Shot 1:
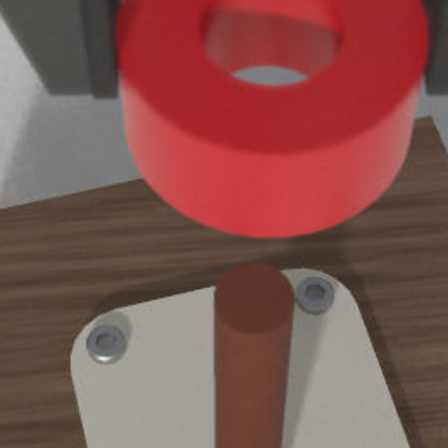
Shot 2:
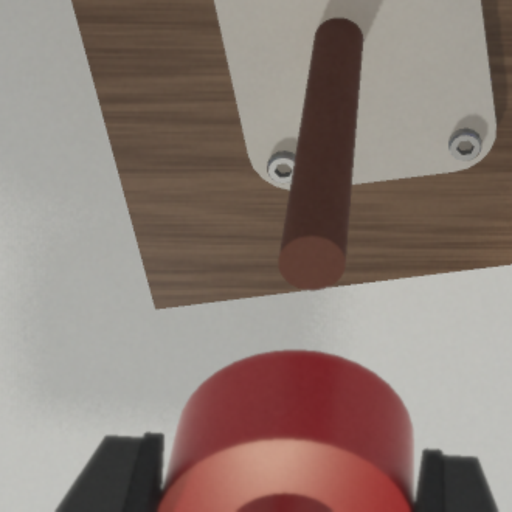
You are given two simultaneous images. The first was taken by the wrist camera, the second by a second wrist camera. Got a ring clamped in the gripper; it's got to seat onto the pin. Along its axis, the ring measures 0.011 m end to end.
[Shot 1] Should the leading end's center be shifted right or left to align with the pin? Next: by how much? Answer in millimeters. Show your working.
Leading end at (267, 118), pin at (254, 298)
Gap along the axis ≈ 26.9 mm
Pushed straight on, it lands at (259, 288)
Its miss has a component of 5.0 px right
Scale that way ≈ 10.6 px/mm
Offset = 5.0 / 10.6 = 0.5 mm
So: Left, 0.5 mm
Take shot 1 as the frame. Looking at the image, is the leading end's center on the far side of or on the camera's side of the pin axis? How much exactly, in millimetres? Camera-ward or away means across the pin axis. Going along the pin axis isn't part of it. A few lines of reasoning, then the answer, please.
Shot 1: leading end at (267, 118), pin at (254, 298)
Shot 2: leading end at (296, 440), pin at (311, 263)
Let g be the gap along the axis, d the offset away from shot 1's camera, and s the offset to the right in shot 1
s ≈ 0.5 mm
In shot 1 it looks 14.0 mm out along the axis: 0.49 g + 0.87 d = 14.0
In shot 2 it looks 16.0 mm out along the axis: 0.62 g - 0.78 d + 0.04 s = 16.0
Solving: g = 26.9 mm, d = 0.9 mm
So: Far side, 0.9 mm
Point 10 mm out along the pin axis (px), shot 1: (256, 242)
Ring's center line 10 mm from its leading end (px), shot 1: (271, 34)
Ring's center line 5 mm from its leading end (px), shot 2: (291, 483)
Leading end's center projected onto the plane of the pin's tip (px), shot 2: (317, 256)
